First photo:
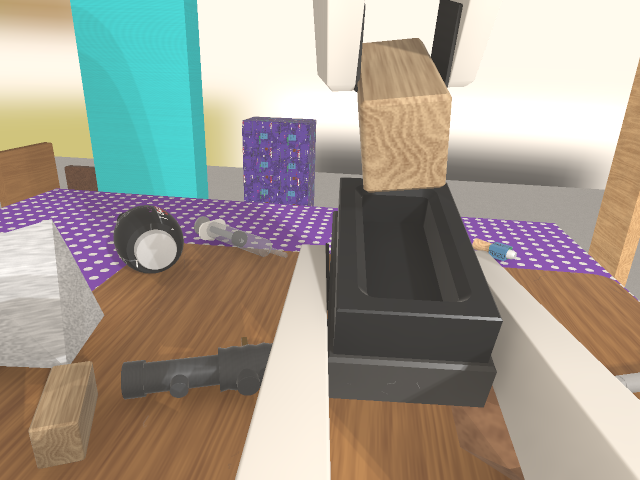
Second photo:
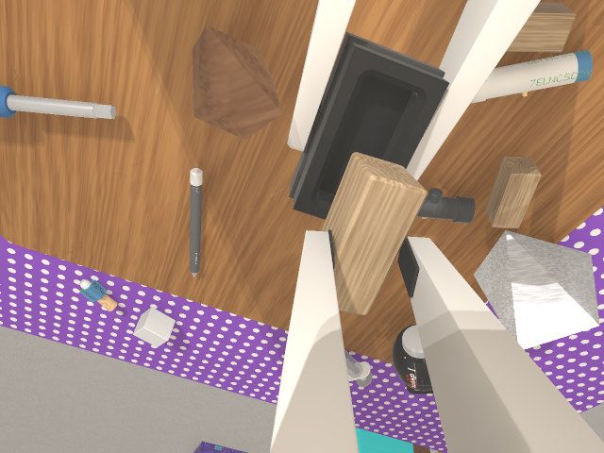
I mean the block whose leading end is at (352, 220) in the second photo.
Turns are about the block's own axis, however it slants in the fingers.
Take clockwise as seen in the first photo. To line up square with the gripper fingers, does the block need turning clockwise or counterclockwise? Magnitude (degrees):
Counterclockwise, 15.3 deg
